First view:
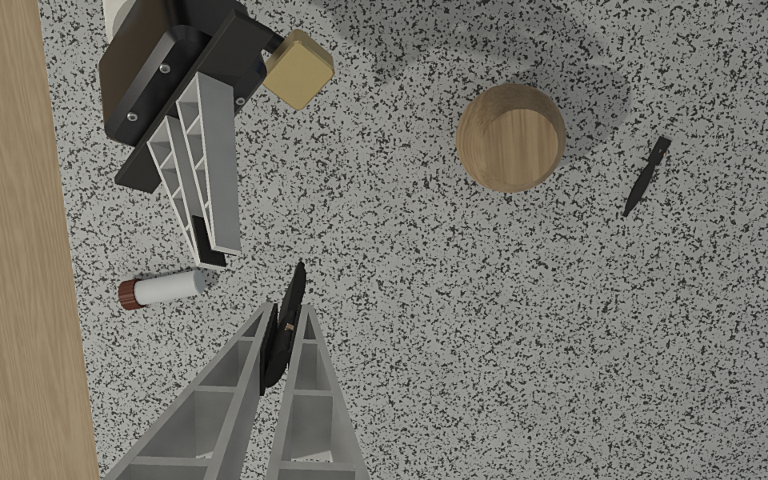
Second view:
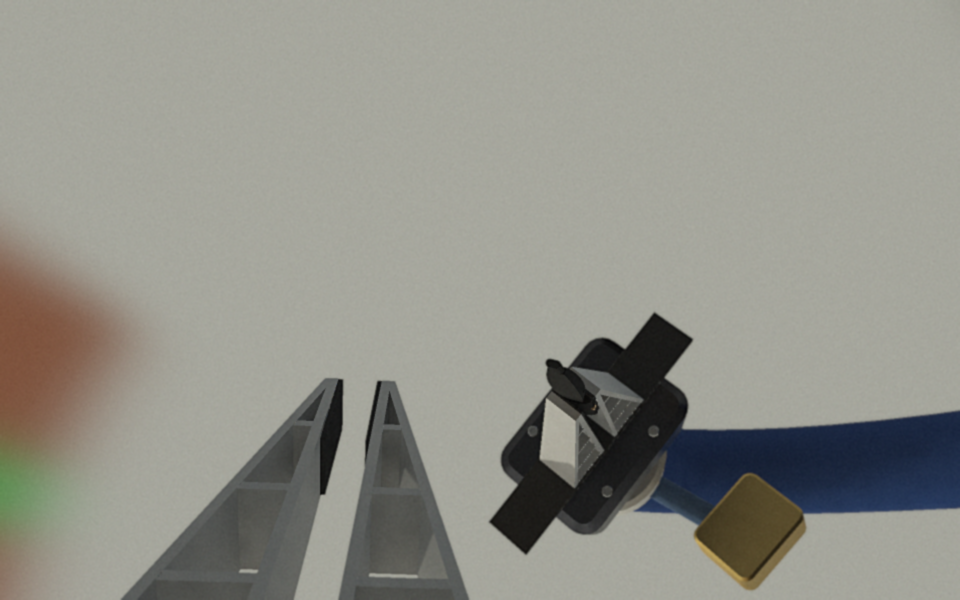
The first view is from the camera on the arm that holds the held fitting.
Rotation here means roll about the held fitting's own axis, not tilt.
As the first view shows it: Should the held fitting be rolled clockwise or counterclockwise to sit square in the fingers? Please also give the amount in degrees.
22.5 degrees counterclockwise

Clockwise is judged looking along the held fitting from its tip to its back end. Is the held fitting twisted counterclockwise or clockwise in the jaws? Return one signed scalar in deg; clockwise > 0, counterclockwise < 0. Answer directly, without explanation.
-22.5

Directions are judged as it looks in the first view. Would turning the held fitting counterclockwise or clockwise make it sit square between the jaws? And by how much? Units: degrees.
22.5 degrees counterclockwise

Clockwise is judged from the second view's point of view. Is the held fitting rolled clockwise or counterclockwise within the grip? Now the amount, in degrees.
22.5 degrees counterclockwise
